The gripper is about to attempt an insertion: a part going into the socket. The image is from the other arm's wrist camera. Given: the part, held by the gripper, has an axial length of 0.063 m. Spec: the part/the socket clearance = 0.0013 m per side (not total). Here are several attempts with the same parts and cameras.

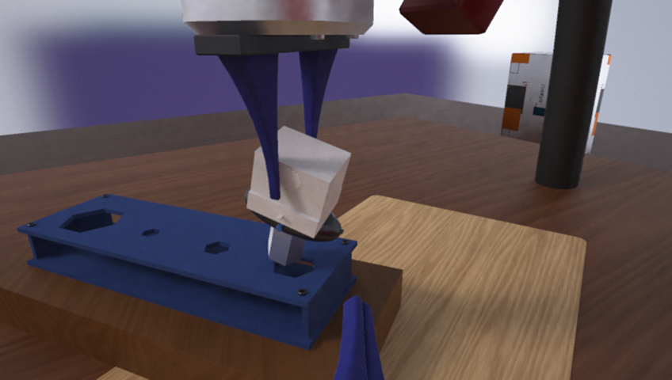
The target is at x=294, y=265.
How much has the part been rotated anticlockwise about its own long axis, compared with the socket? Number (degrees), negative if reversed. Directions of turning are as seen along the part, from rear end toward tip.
3
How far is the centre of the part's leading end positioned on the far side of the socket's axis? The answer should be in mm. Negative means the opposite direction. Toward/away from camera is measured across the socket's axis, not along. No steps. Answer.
3.8
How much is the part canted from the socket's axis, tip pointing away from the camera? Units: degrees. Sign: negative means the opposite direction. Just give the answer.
20
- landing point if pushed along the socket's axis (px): x=284, y=261

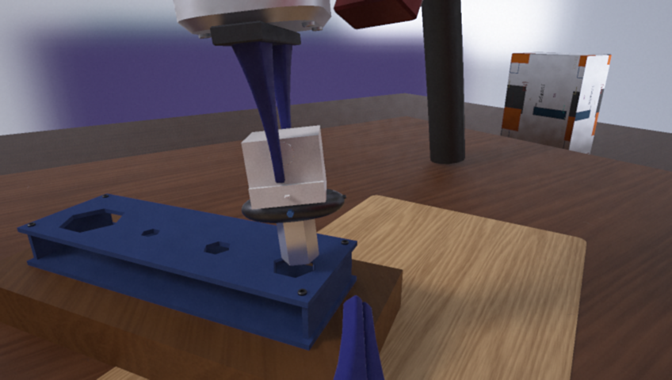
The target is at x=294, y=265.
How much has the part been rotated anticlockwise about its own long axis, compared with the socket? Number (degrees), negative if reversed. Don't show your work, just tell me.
23
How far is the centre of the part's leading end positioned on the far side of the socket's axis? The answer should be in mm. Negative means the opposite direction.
-1.7
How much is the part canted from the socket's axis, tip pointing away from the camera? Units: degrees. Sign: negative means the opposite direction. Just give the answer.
-3
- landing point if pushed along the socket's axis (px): x=300, y=266

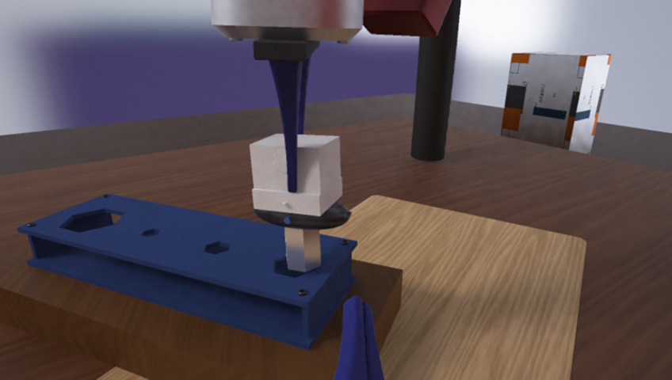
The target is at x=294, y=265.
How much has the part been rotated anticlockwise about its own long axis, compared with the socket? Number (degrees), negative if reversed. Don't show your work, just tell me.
2
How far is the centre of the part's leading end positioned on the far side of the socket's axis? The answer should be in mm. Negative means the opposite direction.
-2.3
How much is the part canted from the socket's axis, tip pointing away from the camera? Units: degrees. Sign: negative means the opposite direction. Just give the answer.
-2
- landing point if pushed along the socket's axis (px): x=303, y=266

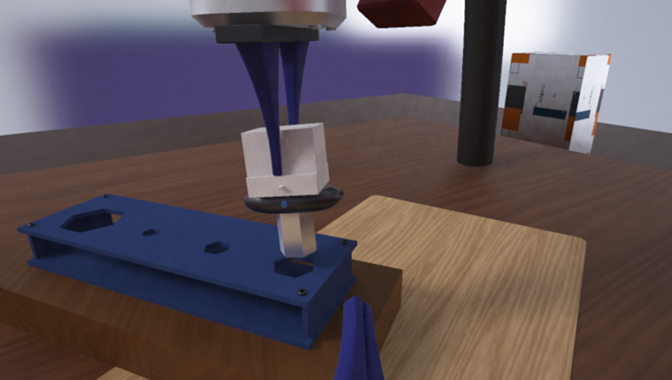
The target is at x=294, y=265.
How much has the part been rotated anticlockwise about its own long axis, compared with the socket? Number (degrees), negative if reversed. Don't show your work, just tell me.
14
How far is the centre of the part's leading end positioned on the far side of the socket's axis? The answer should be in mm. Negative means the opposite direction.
2.4
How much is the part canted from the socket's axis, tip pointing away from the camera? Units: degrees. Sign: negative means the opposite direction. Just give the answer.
-8
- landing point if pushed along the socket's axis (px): x=299, y=262

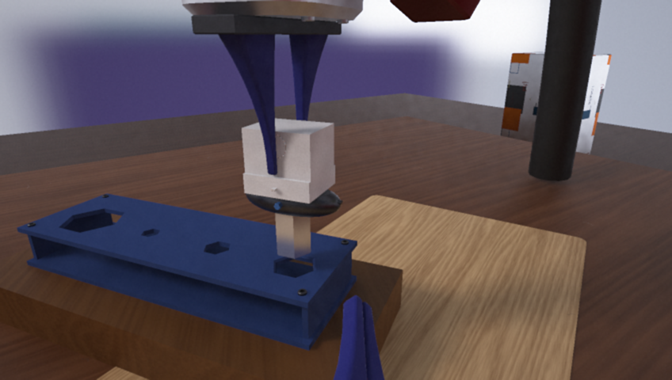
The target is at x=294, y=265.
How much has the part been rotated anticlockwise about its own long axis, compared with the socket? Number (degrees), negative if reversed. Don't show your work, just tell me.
0
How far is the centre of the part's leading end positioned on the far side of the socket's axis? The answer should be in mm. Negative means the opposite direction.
0.0
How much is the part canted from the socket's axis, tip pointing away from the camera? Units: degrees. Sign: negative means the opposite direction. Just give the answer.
0
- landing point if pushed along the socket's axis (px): x=294, y=265

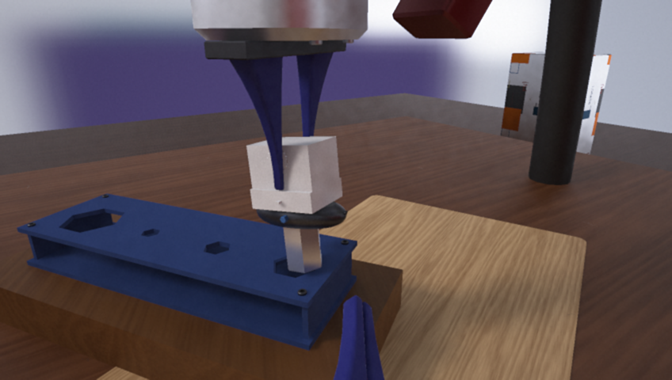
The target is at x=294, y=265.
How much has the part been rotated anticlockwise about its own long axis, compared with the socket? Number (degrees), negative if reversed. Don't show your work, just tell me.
-5
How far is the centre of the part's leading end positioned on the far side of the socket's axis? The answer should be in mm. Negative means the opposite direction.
-2.9
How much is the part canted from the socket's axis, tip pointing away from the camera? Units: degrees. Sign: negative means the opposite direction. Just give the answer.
-6
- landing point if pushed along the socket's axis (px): x=305, y=267

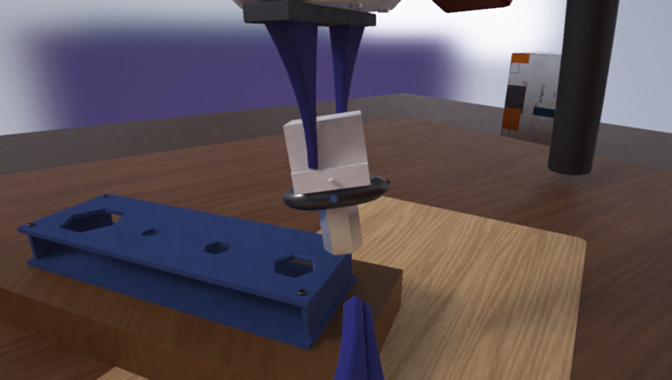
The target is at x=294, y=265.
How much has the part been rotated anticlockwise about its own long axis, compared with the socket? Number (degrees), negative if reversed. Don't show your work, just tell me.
21
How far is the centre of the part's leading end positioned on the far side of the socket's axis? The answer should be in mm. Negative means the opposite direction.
-7.6
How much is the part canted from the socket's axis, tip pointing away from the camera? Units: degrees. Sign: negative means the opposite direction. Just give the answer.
-6
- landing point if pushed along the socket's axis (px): x=343, y=271

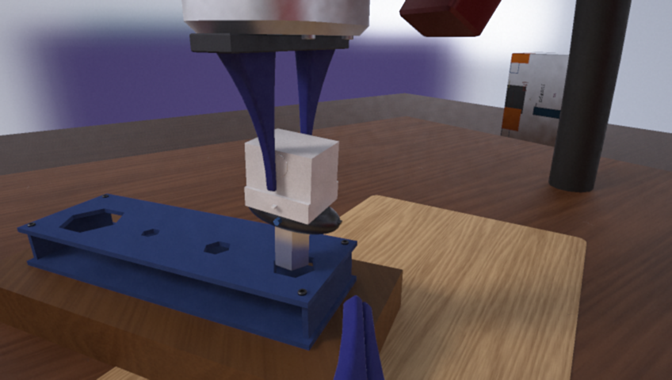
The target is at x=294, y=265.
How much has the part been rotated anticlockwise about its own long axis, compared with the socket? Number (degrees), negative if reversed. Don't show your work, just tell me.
-3
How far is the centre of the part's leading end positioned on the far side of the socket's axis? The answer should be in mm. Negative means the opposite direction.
0.5
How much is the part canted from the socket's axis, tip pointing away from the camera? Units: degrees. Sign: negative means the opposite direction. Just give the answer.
6
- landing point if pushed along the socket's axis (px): x=292, y=264
